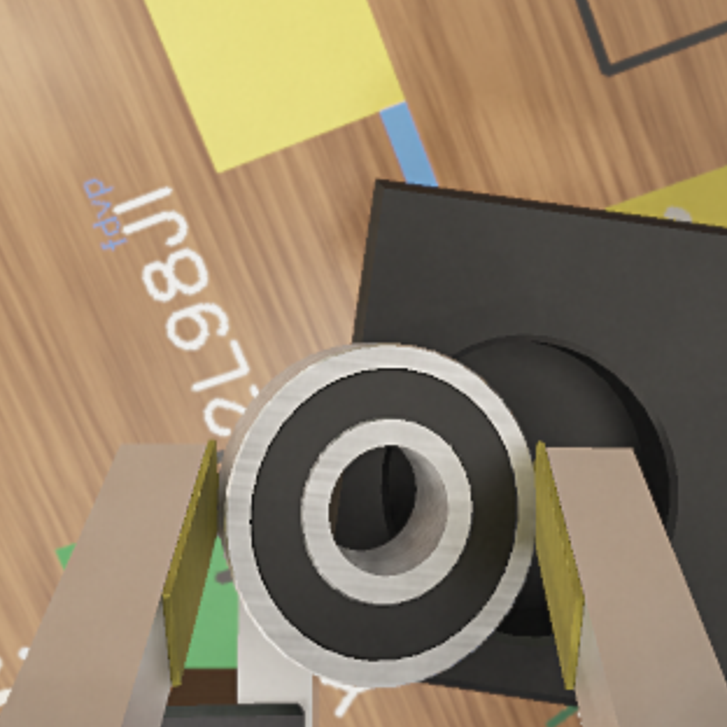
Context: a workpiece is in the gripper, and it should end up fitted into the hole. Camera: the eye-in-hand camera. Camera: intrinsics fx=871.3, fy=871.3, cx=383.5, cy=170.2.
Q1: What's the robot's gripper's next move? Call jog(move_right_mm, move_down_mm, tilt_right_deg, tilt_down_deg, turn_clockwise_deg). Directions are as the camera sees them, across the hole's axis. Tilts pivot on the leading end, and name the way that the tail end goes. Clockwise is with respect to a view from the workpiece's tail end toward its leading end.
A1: jog(21.7, 0.0, -15, 0, 0)
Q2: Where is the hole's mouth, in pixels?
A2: (529, 485)
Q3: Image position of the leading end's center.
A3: (363, 491)
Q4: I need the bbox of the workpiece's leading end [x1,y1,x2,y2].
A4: [216, 343, 499, 649]
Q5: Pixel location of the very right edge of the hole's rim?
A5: (671, 485)
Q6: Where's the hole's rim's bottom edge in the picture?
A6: (534, 639)
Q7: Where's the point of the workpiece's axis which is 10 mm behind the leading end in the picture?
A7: (383, 505)
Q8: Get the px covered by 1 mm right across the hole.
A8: 7.6
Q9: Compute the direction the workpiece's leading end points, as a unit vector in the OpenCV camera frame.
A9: [-0.25, 0.19, 0.95]
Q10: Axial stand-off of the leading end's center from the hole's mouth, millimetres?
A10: Unclear when looking along the axis: about 0 to 7 mm. A side view would settle it.
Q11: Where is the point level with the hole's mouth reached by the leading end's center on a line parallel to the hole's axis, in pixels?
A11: (364, 485)
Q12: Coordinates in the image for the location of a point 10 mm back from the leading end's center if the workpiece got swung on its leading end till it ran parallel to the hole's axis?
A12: (361, 506)
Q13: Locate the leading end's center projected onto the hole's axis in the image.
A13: (536, 492)
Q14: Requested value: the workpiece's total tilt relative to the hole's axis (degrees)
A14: 15
